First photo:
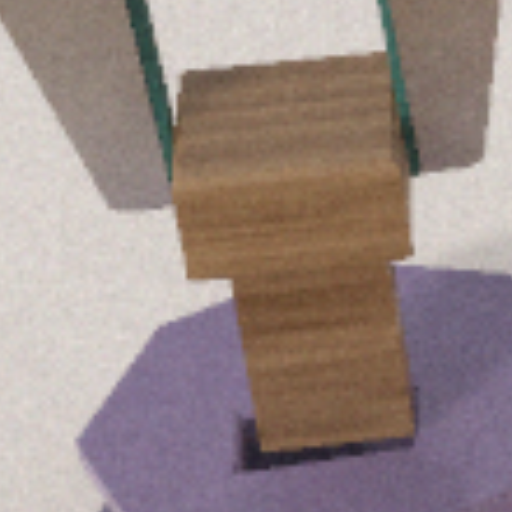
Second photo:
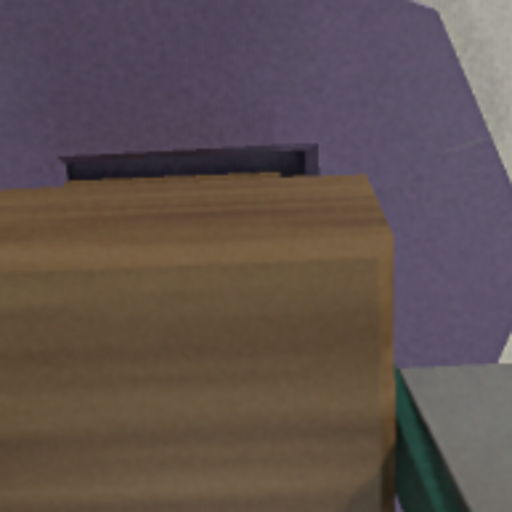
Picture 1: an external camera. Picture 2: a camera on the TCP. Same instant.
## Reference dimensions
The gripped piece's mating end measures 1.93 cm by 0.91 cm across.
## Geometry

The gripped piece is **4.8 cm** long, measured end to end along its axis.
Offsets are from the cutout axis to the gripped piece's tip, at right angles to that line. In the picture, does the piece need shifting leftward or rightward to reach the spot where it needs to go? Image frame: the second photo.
It needs shifting rightward.
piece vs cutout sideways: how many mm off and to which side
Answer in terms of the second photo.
1.6 mm, left
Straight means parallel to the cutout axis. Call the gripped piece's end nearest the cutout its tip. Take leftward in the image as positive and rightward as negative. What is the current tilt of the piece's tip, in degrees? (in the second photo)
-3°
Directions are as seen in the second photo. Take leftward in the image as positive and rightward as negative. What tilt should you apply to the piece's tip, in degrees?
3°
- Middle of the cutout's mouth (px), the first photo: [327, 429]
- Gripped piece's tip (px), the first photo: [338, 422]
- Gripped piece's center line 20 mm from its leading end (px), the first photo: [317, 296]
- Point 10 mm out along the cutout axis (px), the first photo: [312, 367]
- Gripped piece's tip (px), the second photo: [173, 224]
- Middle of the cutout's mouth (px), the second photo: [190, 220]
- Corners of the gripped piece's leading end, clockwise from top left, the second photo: [64, 181], [279, 172], [282, 268], [70, 276]
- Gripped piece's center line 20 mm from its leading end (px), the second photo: [171, 302]
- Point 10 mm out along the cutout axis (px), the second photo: [196, 255]
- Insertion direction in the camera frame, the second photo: [-0.02, -0.24, 0.97]
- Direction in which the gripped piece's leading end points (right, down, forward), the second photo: [0.02, -0.25, 0.97]
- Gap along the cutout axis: 0.6 mm
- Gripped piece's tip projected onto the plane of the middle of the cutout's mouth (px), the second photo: [173, 222]
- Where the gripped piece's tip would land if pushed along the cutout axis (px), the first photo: [339, 426]
